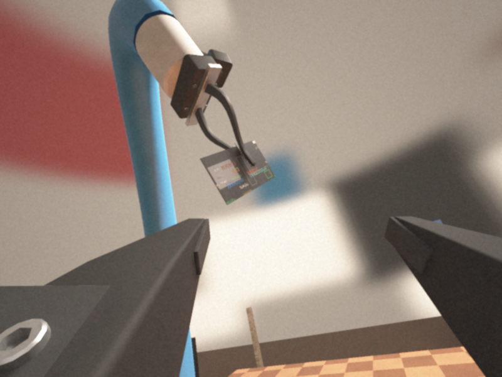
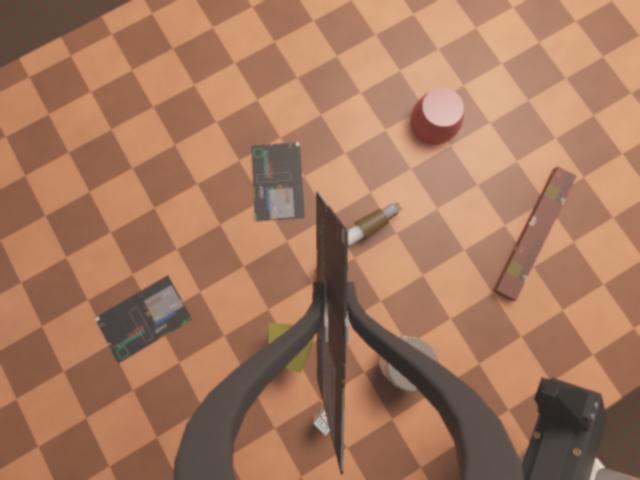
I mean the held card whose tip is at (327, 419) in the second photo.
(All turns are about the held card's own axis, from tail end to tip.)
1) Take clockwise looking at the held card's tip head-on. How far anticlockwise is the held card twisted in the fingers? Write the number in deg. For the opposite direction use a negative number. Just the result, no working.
-9
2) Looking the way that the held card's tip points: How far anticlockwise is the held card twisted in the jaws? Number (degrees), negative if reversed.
9
